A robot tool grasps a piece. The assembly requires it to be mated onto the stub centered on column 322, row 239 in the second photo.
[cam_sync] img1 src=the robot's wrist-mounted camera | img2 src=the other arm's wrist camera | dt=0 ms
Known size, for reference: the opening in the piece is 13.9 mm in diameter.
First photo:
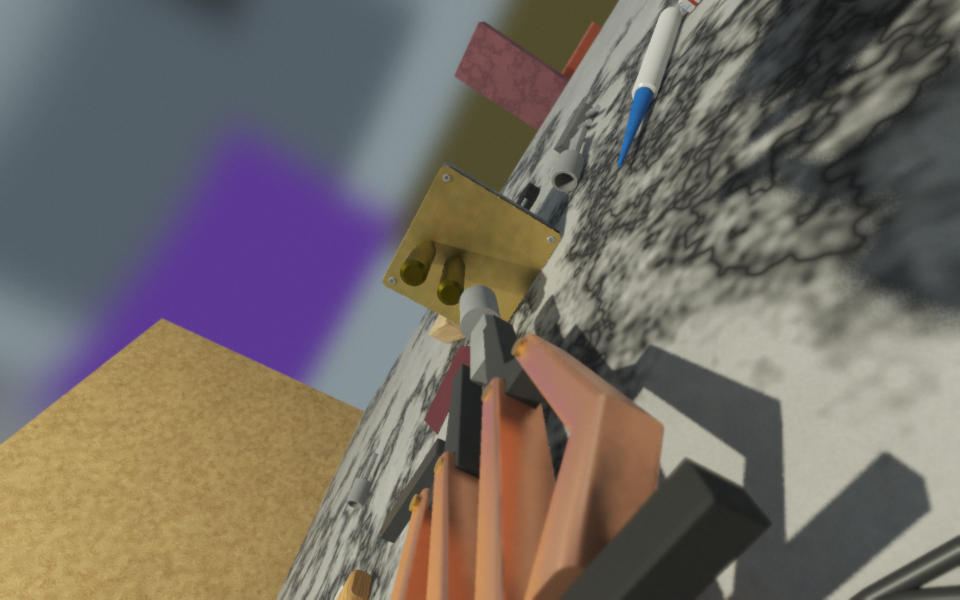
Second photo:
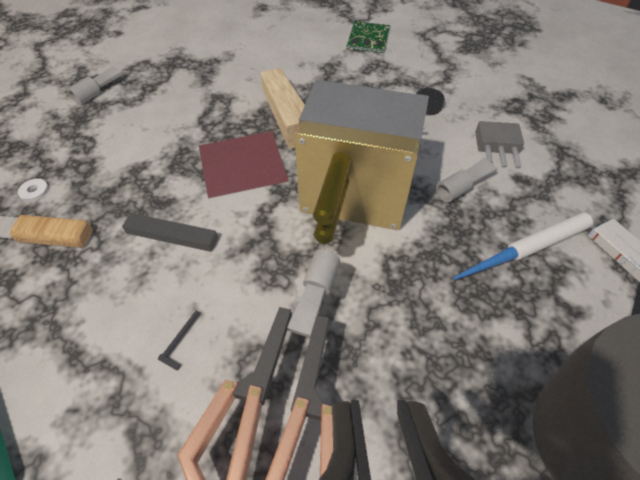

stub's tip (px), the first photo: [450, 294]
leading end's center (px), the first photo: [478, 301]
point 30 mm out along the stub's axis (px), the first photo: [446, 316]
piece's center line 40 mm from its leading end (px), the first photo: [483, 345]
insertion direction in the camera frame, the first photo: [-0.02, -0.32, 0.95]
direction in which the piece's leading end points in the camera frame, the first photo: [-0.06, -0.44, 0.90]
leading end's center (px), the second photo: [327, 256]
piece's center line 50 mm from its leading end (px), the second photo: [302, 324]
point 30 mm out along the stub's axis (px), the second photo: [310, 278]
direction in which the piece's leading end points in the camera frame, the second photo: [0.32, -0.82, 0.47]
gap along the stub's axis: 4 mm
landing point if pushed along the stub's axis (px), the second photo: [328, 252]
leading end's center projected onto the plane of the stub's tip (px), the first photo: [478, 299]

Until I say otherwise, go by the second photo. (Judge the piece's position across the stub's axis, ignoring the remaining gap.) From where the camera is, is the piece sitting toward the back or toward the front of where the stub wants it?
back

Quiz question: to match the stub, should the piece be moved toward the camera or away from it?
Toward it

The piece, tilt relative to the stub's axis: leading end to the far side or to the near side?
near side

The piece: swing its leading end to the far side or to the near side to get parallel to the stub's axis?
far side

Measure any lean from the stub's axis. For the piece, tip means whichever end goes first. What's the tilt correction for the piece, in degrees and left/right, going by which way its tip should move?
4° left
